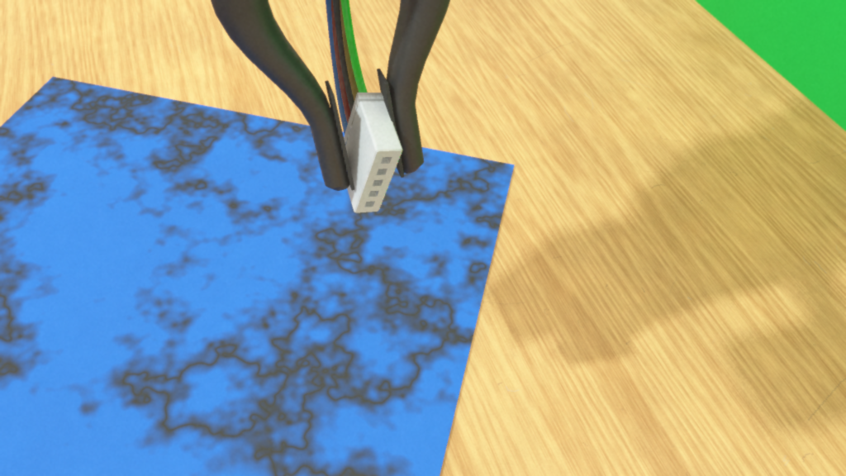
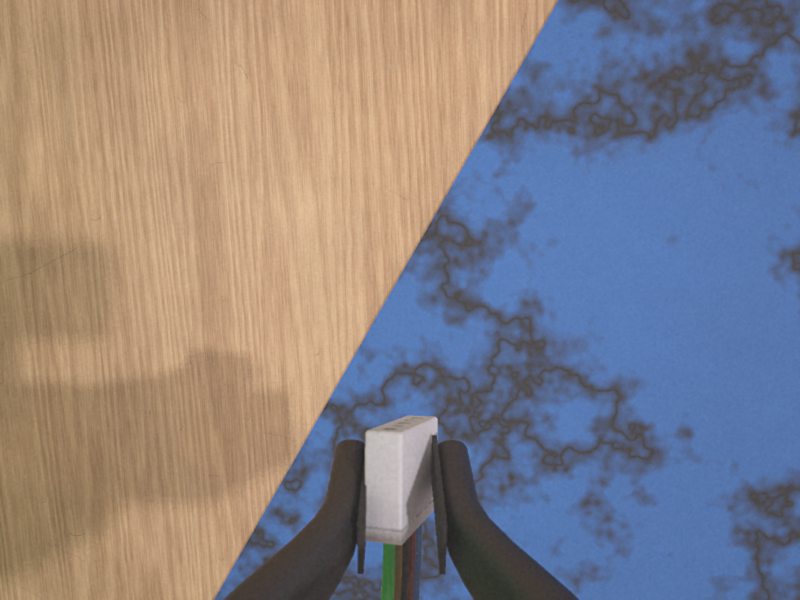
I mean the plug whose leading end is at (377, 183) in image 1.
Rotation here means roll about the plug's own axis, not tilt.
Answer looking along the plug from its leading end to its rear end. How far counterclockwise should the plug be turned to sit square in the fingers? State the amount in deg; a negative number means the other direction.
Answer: 18

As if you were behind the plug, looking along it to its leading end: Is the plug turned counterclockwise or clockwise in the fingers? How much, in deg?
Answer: Counterclockwise, 18°

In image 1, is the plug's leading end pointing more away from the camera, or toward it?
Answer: Toward
